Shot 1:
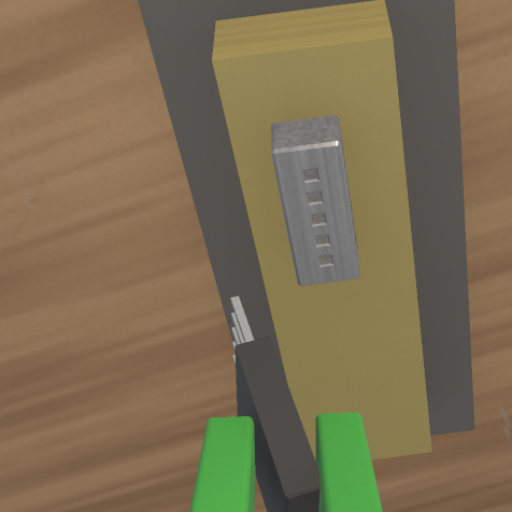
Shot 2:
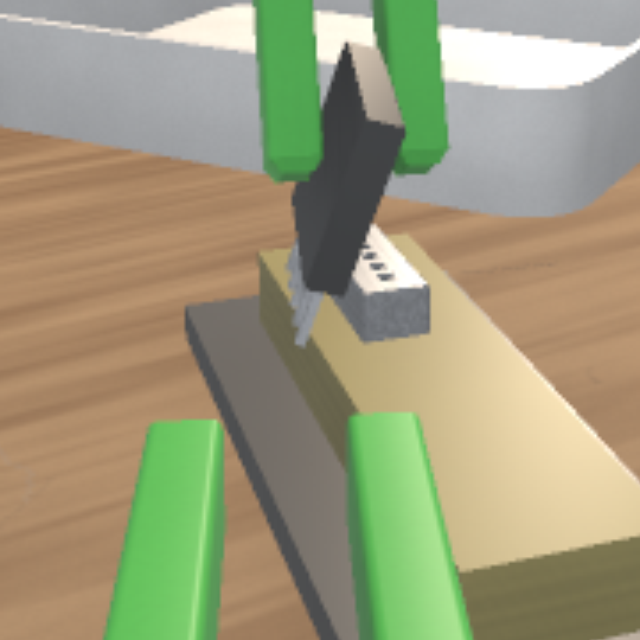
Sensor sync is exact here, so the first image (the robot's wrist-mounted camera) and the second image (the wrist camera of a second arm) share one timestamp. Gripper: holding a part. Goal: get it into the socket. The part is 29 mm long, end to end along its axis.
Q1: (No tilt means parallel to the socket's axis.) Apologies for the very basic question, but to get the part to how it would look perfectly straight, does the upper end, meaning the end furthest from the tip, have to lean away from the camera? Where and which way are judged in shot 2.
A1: Yes
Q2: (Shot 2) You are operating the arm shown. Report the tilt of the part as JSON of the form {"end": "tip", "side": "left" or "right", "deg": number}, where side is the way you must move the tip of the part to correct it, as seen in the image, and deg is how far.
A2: {"end": "tip", "side": "right", "deg": 18}
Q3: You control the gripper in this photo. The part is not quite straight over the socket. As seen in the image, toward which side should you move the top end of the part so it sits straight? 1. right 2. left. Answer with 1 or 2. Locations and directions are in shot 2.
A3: 2
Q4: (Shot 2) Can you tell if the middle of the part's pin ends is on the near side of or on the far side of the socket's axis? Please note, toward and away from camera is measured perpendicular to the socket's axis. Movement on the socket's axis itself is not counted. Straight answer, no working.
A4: Near side
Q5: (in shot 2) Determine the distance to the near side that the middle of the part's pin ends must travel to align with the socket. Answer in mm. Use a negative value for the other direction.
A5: -19
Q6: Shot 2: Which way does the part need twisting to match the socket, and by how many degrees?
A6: Counterclockwise, 8°
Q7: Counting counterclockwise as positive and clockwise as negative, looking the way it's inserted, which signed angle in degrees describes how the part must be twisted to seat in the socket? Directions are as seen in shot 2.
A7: 8°
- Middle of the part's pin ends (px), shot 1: [235, 328]
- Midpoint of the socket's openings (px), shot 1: [318, 219]
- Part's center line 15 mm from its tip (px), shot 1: [267, 423]
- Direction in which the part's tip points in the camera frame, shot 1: [-0.36, -0.73, 0.58]
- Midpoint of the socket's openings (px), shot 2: [369, 256]
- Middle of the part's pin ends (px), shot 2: [294, 305]
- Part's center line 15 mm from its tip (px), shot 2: [334, 194]
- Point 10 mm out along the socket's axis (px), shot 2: [369, 180]
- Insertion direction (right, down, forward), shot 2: [-0.01, 0.96, 0.29]
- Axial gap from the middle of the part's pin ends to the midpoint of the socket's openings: 2 mm
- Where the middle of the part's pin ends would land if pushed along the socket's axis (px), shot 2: [295, 319]
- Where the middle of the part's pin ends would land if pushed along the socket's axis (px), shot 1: [236, 319]
